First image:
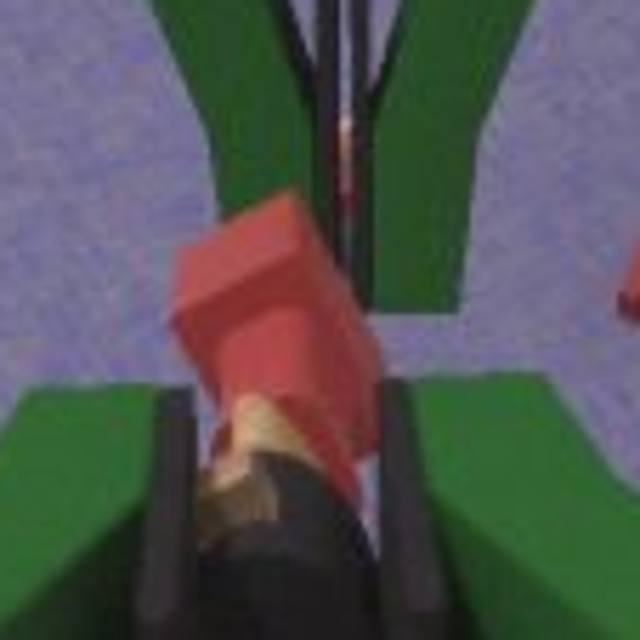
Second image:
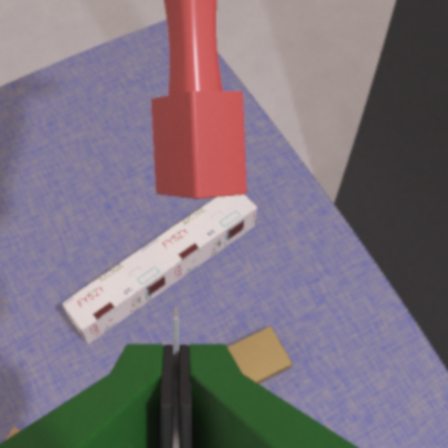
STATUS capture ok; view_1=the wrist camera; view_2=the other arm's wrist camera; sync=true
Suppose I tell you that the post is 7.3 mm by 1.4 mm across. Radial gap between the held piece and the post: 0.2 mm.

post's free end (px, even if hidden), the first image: (343, 335)
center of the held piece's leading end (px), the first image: (282, 306)
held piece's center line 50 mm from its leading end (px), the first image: (289, 536)
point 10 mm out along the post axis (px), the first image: (342, 359)
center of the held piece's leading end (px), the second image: (199, 194)
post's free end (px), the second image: (176, 311)
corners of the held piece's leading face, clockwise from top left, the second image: (154, 194), (202, 190), (248, 194), (196, 199)
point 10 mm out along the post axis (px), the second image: (176, 267)
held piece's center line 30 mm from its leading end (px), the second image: (192, 39)
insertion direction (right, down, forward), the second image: [0.00, 0.96, 0.29]
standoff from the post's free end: 27.2 mm
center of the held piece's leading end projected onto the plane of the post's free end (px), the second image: (198, 326)
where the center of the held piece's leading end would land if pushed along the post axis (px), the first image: (294, 246)
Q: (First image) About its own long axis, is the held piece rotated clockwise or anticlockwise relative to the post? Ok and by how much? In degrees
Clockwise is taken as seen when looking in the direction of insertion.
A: anticlockwise, 28°
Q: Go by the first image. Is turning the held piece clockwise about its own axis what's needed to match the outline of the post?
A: yes
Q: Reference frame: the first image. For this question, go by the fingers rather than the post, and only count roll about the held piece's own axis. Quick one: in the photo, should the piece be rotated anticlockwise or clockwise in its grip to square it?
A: It should be rotated clockwise in its grip.
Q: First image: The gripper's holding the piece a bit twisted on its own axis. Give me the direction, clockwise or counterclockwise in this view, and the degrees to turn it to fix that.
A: Clockwise, 27°
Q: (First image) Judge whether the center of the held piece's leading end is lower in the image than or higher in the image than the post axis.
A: higher
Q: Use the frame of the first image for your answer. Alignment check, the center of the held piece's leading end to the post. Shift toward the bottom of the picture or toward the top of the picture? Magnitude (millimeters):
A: down, 8.5 mm
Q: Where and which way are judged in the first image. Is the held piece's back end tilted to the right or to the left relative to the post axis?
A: right
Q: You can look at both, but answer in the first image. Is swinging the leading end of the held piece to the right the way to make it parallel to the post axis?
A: yes
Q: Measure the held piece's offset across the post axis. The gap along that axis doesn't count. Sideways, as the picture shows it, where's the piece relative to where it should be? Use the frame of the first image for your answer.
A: Too far left
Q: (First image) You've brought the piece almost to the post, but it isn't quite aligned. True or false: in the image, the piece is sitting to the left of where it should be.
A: True
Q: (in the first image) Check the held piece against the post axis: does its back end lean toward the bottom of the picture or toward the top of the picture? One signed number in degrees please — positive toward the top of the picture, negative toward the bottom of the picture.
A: -5
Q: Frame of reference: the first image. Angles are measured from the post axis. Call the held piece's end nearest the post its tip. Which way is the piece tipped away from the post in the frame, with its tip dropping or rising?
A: rising
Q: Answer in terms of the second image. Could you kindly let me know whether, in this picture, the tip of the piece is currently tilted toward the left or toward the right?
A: The tip is tilted toward the right.
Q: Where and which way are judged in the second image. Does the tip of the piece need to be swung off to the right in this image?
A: No.
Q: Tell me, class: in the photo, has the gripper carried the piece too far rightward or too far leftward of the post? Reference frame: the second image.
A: It has carried it too far rightward.
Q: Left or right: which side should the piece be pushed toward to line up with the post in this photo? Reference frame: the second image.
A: left
